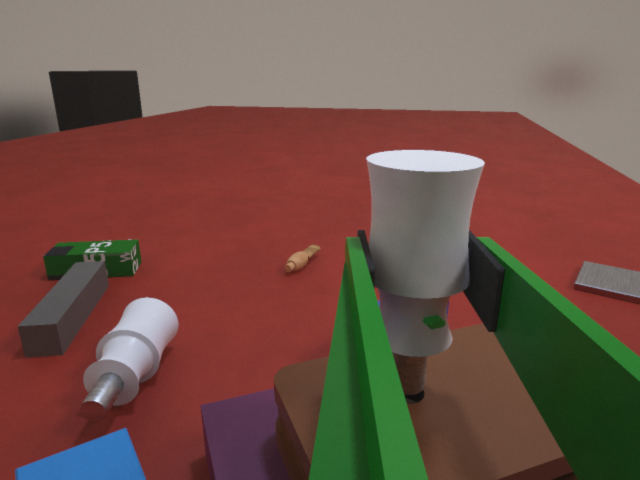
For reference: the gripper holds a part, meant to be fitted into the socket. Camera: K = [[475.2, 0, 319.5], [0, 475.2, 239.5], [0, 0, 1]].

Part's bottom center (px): (406, 384)
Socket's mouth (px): (405, 391)
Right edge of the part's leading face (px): (423, 386)
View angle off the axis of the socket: 53 degrees
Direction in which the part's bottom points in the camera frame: [0.00, 0.94, 0.34]
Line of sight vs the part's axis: 54 degrees
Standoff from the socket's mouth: 3 mm
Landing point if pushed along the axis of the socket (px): (406, 391)
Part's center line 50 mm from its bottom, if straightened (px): (418, 228)
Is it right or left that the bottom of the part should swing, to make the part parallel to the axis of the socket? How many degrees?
0 degrees
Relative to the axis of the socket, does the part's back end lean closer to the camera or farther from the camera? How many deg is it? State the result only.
0 degrees
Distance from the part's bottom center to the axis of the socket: 0 mm
